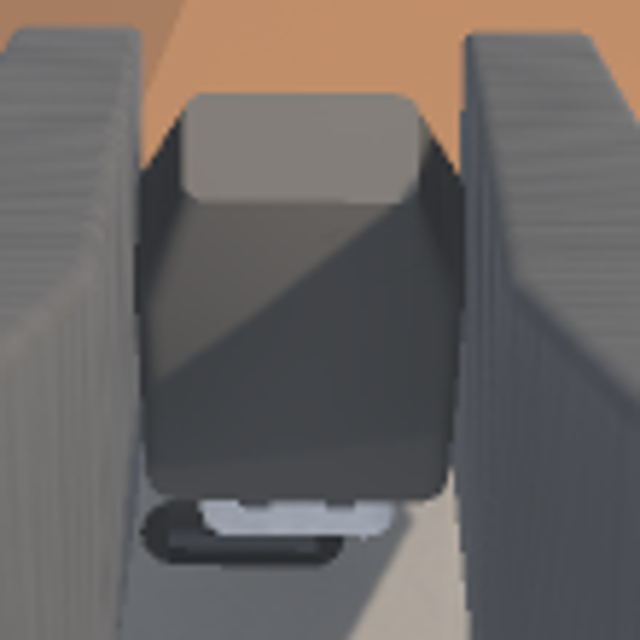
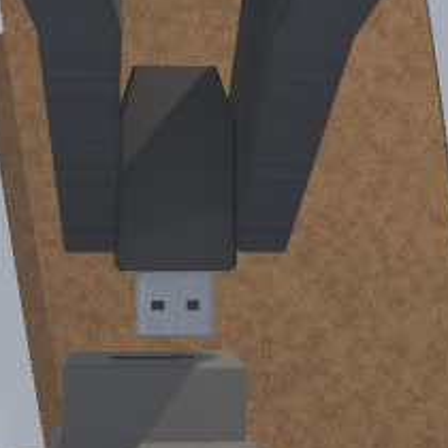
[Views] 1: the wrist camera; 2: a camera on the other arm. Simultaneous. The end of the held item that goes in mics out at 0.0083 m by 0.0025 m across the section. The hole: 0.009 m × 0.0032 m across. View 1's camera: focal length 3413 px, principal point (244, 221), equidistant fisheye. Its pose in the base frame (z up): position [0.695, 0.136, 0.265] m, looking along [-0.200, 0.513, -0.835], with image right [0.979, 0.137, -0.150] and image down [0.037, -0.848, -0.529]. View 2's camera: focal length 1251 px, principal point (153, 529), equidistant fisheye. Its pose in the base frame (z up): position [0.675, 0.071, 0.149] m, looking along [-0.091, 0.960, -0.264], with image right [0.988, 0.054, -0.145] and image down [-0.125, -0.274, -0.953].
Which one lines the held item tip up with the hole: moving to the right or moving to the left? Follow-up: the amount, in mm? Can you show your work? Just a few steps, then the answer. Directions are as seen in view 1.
Leading end at (297, 513), hole at (242, 533)
Gap along the axis ≈ 2.3 mm
Pushed straight in, it lands at (297, 537)
Its miss has a component of 54.3 px to the right
Scale that way ≈ 22.67 px/mm
Offset = 54.3 / 22.67 = 2.4 mm
=> 2.4 mm left
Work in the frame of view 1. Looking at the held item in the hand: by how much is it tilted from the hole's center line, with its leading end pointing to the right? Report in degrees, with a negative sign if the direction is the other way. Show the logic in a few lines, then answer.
Leading end at (297, 513)
20 mm back along its center line: (300, 267)
If it were straight, that would be at (301, 267)
The difference has a component of 1.1 px to the left
At about 25.97 px/mm, that's 1.1 / 25.97 = 0.0 mm
Its back end leans asin(0.0 / 20) = 0° that way
=> 0
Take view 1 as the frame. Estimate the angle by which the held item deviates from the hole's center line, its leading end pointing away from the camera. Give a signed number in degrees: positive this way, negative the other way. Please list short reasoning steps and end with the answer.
Leading end at (297, 513)
20 mm back along its center line: (300, 267)
If it were straight, that would be at (301, 267)
The difference has a component of 0.0 px further from the camera
At about 21.93 px/mm, that's 0.0 / 21.93 = 0.0 mm
Its back end leans asin(0.0 / 20) = 0° that way
=> 0
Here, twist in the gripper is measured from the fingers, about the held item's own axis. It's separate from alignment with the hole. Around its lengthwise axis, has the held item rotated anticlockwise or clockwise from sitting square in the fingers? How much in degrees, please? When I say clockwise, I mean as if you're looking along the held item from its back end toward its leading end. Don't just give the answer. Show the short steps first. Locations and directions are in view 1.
Across its leading end, its midline runs from (203, 511) to (391, 514)
Square in the fingers, that would run from (203, 511) to (391, 514)
So it's rolled about 0°
=> 0°
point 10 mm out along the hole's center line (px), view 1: (241, 421)
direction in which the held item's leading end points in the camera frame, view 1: [0.01, 0.55, 0.84]
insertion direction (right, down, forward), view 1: [0.01, 0.55, 0.84]
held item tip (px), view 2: (174, 335)
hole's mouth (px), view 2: (151, 357)
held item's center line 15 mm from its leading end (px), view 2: (174, 193)
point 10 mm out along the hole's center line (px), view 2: (151, 262)
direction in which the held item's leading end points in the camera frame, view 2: [0.00, 0.97, 0.24]
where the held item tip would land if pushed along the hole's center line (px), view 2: (174, 357)
